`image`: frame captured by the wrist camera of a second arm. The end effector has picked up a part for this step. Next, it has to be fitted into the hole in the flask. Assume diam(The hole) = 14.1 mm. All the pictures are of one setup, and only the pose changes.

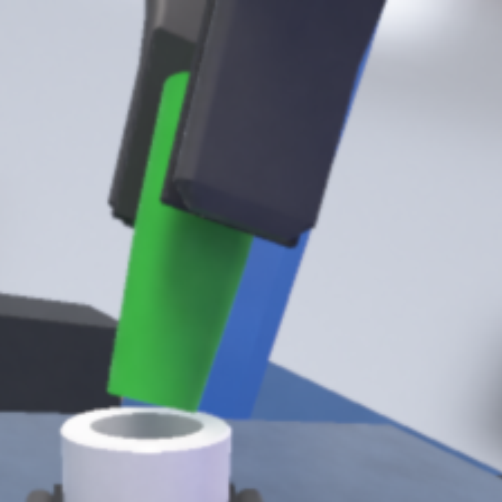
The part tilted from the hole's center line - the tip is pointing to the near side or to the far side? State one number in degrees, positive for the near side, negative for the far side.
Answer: 11
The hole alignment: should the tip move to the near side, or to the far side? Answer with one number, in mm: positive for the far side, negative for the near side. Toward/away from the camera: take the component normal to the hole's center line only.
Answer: 1.9

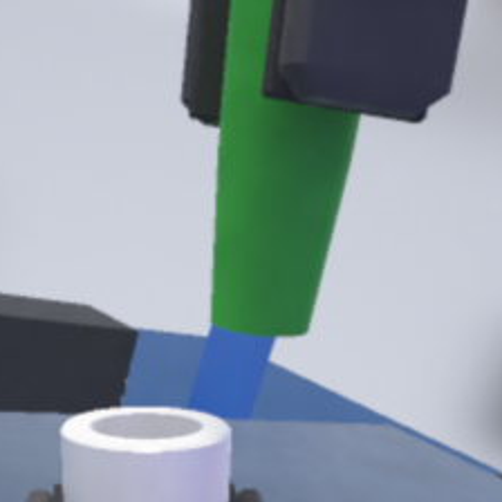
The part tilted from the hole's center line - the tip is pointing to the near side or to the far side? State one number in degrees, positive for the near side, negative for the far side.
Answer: -5
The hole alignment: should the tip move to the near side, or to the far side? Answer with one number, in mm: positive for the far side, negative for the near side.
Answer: 5.0

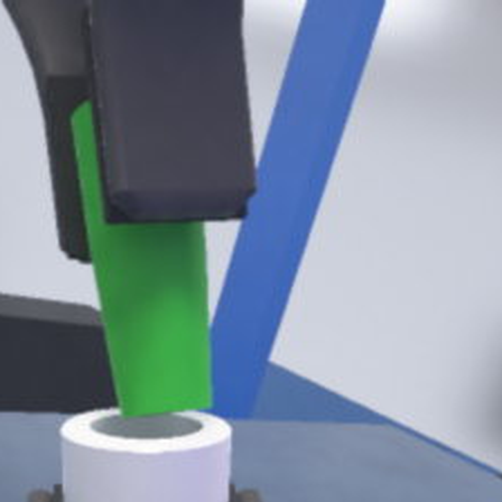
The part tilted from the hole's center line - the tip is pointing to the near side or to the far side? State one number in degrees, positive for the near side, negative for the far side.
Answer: 14
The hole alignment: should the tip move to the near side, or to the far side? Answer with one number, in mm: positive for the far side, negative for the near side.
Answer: 1.6

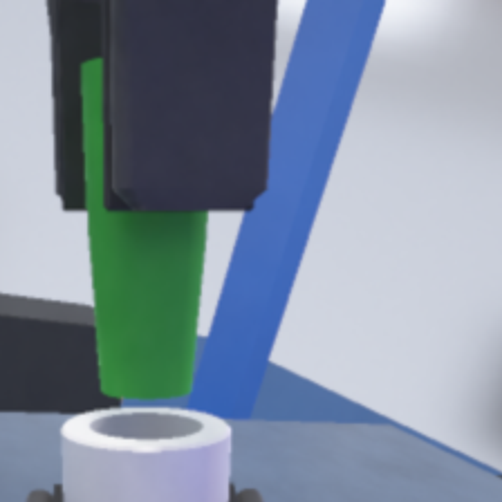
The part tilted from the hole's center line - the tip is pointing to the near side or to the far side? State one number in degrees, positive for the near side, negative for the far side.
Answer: 0
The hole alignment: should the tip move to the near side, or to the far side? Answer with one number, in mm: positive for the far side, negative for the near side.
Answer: 0.0

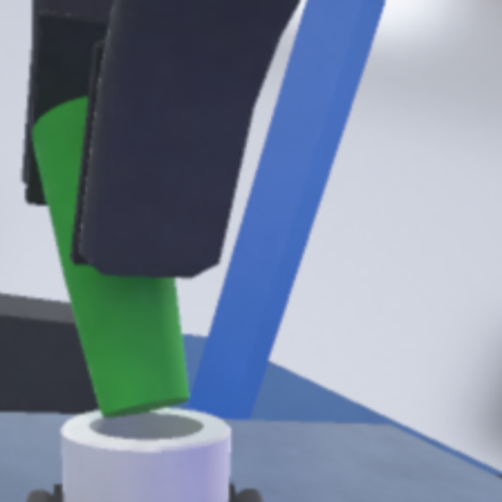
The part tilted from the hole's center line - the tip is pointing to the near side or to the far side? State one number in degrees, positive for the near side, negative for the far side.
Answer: 19
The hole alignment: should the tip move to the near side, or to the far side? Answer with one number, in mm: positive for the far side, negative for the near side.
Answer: 0.1

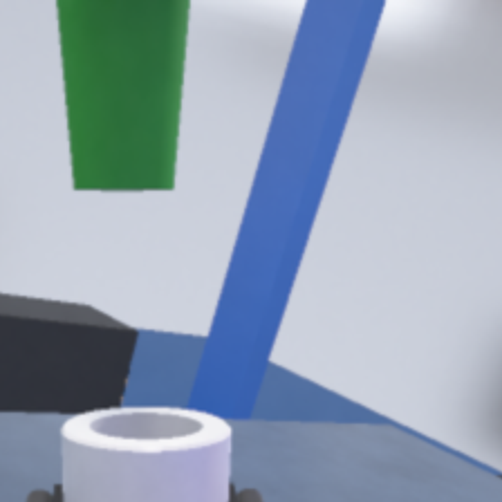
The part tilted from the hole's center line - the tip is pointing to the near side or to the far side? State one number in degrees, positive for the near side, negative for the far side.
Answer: 0
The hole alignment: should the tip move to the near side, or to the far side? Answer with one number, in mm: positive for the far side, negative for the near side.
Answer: 2.7
